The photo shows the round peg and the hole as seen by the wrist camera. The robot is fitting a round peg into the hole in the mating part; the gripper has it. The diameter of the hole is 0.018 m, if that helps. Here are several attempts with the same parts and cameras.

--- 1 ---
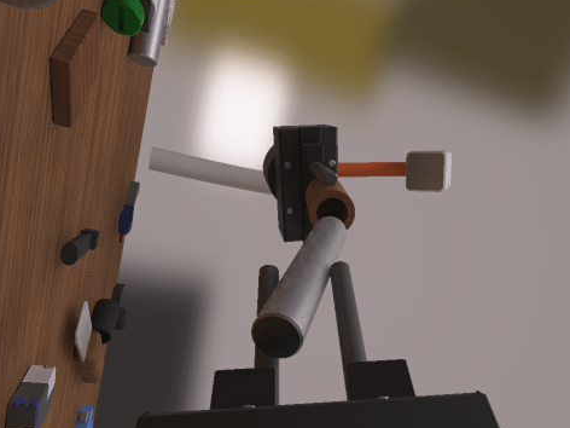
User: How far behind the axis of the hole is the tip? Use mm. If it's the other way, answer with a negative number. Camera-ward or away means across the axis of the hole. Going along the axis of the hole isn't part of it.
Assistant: 0.7
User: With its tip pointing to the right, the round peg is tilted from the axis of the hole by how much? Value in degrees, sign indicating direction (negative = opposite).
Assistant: 16
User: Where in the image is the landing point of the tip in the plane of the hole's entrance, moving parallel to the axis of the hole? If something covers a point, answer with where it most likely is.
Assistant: (325, 216)
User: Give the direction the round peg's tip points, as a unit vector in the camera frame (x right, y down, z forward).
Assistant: [0.20, -0.39, 0.90]
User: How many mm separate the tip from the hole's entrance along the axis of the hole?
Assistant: Hard to tell from this far: roughly 24 to 49 mm. A closer look would settle it.

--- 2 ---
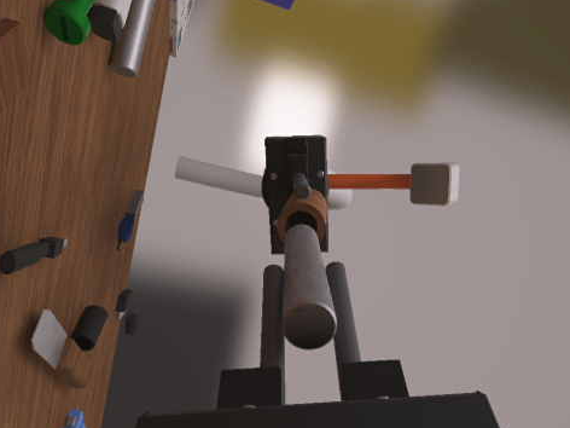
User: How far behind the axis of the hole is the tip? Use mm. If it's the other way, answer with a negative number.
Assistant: 2.1
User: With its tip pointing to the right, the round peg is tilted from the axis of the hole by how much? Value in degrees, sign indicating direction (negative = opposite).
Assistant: -6
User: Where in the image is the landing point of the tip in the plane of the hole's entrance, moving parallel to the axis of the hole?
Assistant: (303, 231)
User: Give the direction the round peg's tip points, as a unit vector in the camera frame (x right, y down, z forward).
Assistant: [-0.07, -0.30, 0.95]
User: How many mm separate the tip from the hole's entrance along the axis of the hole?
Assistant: Hard to tell from this far: roughly 10 to 34 mm. A closer look would settle it.

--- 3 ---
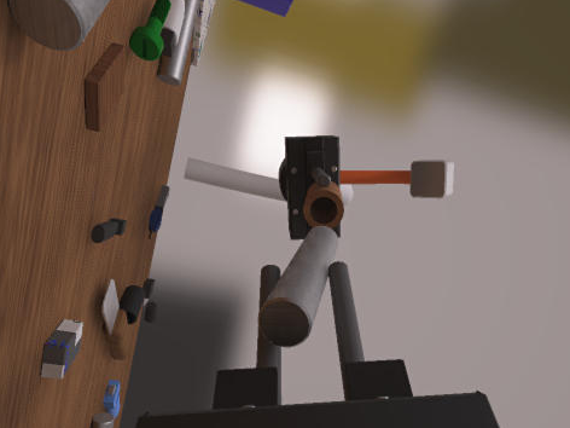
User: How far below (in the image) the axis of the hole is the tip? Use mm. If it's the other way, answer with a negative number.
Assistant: 2.6
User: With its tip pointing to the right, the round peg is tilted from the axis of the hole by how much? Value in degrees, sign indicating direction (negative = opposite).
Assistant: 6
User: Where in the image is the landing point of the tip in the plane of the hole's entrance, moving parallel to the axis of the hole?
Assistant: (323, 214)
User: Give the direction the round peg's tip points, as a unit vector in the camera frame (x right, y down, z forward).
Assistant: [0.13, -0.29, 0.95]
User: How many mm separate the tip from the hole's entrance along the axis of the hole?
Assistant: Hard to tell when looking along the axis: roughly 57 to 86 mm. A look from the side would settle it.

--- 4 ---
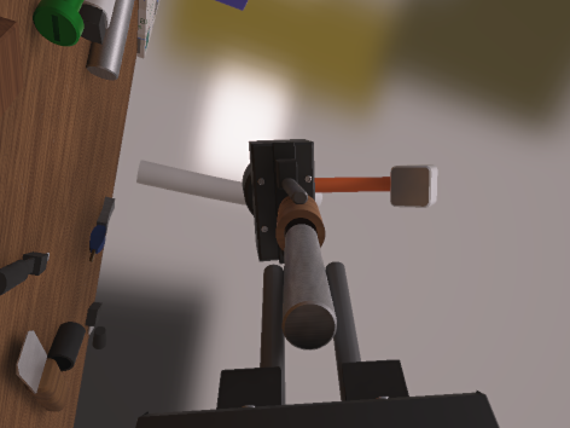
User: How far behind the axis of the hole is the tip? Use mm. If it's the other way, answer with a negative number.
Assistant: 0.0
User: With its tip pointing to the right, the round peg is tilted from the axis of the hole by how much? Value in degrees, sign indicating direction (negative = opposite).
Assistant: 0
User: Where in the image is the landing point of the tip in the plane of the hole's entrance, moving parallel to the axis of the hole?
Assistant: (300, 234)
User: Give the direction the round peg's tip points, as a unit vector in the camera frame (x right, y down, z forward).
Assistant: [-0.07, -0.30, 0.95]
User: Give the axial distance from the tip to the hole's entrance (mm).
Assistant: 10.8 mm

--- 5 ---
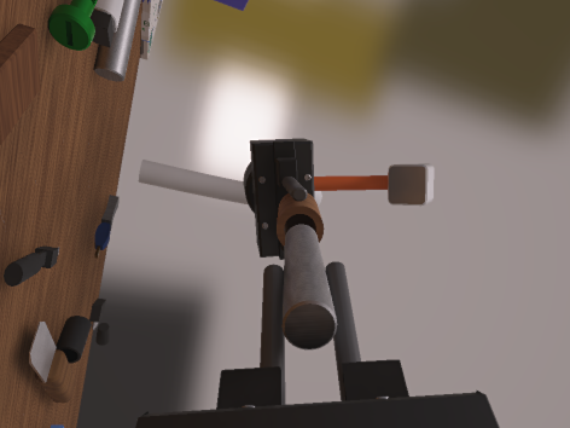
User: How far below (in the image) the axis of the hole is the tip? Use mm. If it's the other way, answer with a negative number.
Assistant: 0.0
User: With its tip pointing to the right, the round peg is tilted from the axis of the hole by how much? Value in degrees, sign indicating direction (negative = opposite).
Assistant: 0
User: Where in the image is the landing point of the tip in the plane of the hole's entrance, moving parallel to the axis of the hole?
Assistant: (300, 229)
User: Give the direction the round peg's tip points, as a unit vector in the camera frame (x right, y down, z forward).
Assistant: [-0.07, -0.30, 0.95]
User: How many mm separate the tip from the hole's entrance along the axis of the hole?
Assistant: Hard to tell when looking along the axis: roughly 15 to 40 mm. A look from the side would settle it.

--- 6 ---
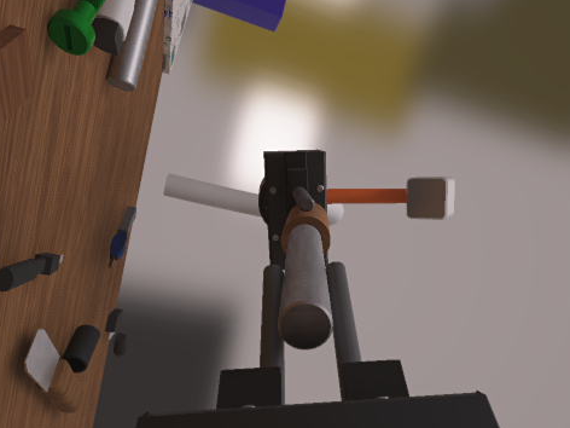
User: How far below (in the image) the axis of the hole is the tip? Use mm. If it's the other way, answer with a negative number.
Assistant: -2.8
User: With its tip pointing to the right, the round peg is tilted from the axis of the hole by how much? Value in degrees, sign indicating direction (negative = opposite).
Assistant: -2
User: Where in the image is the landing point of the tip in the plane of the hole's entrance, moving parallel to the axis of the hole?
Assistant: (305, 235)
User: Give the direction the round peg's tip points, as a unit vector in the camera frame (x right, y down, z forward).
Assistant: [-0.04, -0.30, 0.95]
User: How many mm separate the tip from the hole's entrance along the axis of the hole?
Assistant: Hard to tell when looking along the axis: roughly 4 to 28 mm. A look from the side would settle it.

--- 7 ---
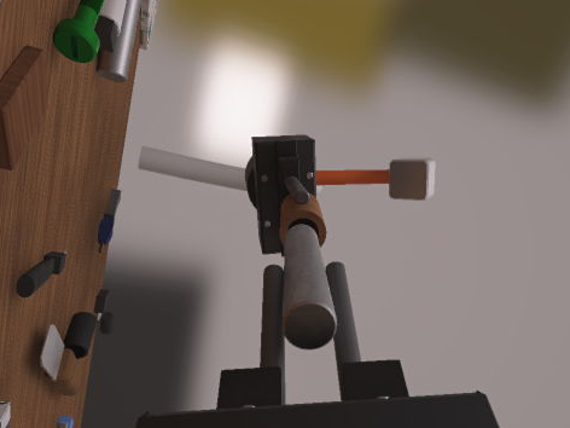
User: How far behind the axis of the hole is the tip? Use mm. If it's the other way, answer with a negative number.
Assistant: -4.2
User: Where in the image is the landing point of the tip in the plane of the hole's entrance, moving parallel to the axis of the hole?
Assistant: (300, 226)
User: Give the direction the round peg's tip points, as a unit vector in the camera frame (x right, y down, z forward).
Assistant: [-0.07, -0.30, 0.95]
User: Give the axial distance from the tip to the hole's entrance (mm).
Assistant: 23.4 mm

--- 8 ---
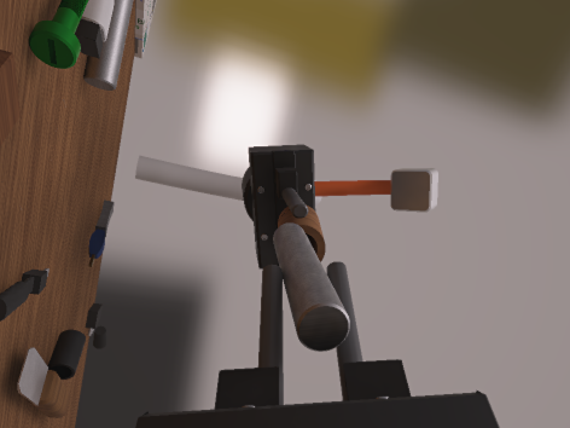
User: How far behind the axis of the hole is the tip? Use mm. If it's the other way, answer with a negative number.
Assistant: -8.5
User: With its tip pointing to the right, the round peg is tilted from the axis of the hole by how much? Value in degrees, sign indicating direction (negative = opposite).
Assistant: -6
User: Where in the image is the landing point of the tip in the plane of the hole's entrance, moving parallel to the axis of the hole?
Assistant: (289, 234)
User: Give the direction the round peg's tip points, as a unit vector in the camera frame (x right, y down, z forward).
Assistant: [-0.18, -0.32, 0.93]
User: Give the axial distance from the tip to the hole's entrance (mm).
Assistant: 7.7 mm
